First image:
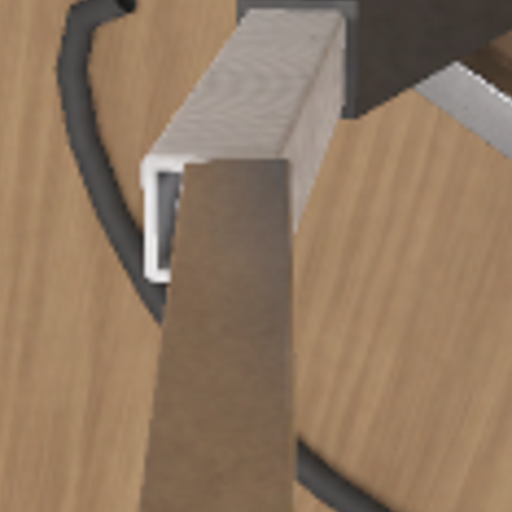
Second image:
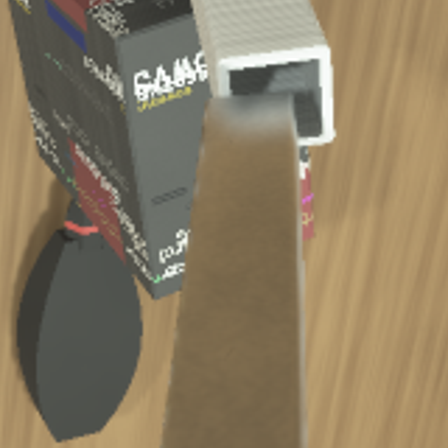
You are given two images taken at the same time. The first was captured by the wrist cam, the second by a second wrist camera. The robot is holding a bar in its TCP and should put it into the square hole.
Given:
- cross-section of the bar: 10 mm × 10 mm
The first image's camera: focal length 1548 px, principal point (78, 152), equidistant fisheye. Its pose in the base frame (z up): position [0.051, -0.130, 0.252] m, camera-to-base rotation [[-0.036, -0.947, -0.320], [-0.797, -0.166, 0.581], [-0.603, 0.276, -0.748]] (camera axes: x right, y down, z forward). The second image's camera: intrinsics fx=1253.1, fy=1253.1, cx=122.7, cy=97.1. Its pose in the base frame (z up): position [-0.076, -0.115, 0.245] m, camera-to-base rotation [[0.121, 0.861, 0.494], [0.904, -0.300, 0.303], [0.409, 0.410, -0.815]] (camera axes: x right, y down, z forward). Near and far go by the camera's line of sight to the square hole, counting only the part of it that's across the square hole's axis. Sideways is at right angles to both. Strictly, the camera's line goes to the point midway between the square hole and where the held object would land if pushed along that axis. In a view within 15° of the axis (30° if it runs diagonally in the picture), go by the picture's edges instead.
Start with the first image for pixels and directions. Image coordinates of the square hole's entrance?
(208, 224)
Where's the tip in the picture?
(238, 208)
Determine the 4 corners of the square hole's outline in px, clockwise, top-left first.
(155, 170), (262, 176), (262, 278), (157, 271)
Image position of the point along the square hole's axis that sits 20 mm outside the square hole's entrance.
(162, 311)
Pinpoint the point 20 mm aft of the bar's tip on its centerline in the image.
(232, 319)
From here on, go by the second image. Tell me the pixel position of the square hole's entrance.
(276, 103)
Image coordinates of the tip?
(253, 134)
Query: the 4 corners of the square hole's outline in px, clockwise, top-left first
(228, 69), (319, 58), (323, 135), (235, 147)
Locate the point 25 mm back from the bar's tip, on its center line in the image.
(247, 249)
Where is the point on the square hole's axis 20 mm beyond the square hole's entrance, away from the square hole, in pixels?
(307, 202)
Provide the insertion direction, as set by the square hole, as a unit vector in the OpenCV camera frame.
[-0.05, -0.49, 0.87]
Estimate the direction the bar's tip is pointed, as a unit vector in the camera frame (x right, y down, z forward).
[0.11, -0.42, 0.90]
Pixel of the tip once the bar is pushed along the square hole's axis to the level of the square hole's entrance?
(250, 125)
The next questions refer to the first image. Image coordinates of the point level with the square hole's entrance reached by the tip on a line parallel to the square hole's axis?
(241, 201)
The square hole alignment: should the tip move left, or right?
Left
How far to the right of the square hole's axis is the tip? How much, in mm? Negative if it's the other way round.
2
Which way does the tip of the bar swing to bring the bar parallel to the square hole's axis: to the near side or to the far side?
Far side
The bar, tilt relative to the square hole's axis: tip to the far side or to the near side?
Near side
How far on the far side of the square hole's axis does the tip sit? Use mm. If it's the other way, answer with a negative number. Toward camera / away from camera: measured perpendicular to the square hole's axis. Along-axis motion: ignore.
-4
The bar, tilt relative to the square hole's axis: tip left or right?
Left
